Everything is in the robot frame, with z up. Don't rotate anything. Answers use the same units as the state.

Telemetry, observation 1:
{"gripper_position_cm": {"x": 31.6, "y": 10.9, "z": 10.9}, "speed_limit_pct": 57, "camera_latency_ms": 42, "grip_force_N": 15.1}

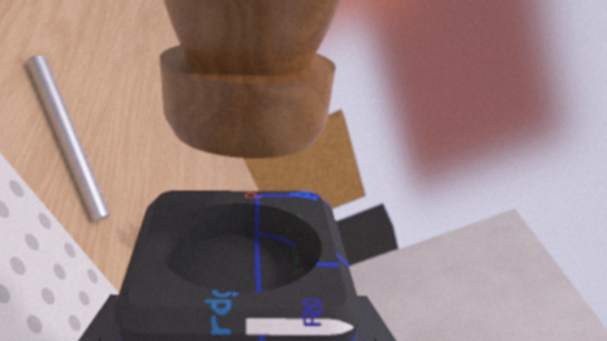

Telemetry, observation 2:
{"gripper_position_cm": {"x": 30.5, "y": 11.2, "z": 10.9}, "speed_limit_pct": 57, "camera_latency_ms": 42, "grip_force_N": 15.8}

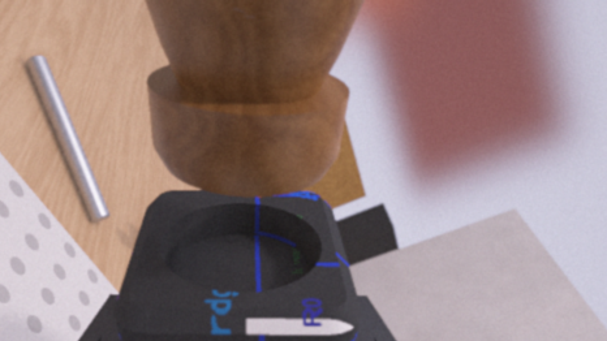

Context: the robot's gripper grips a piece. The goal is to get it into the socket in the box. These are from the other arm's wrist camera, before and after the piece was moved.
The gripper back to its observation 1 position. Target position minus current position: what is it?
{"x": 1.1, "y": -0.3, "z": 0.0}
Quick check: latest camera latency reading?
42 ms
